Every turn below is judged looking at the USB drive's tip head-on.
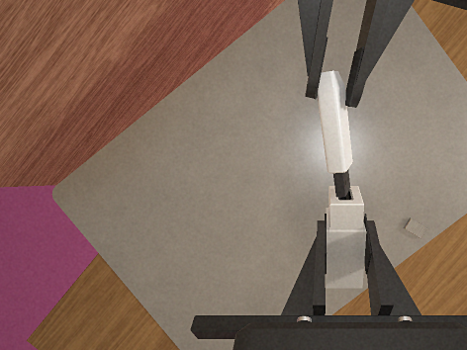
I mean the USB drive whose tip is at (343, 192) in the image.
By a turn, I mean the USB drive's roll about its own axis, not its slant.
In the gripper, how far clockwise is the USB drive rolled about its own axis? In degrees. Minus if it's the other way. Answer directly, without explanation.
-20
